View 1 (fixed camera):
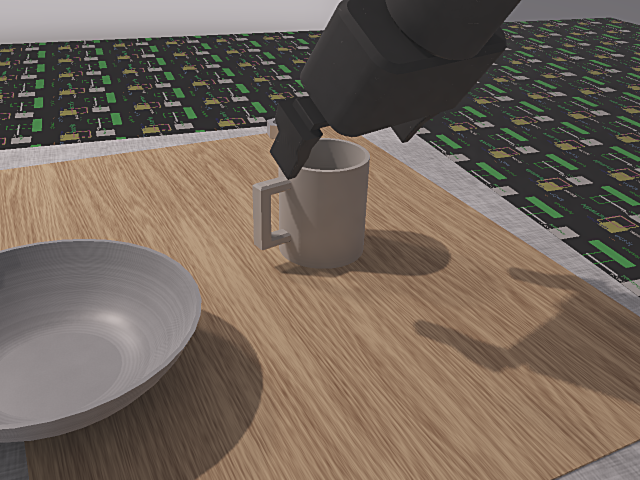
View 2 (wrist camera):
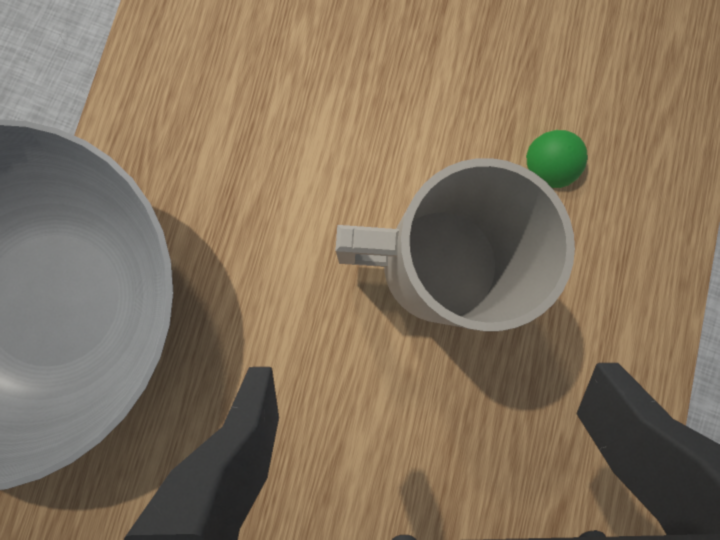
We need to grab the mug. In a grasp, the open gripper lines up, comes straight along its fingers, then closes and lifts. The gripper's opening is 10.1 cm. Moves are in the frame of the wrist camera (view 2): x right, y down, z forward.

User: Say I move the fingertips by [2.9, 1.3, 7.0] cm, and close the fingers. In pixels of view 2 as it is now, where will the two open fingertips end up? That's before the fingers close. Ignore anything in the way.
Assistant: [363, 375] and [562, 373]

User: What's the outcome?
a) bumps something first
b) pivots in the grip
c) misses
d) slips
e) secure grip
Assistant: c

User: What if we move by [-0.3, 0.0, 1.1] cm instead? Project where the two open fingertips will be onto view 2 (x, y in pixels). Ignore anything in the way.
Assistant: [273, 384] and [558, 380]

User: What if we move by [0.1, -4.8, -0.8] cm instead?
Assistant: [275, 243] and [605, 241]

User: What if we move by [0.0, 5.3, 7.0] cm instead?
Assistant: [306, 454] and [505, 450]
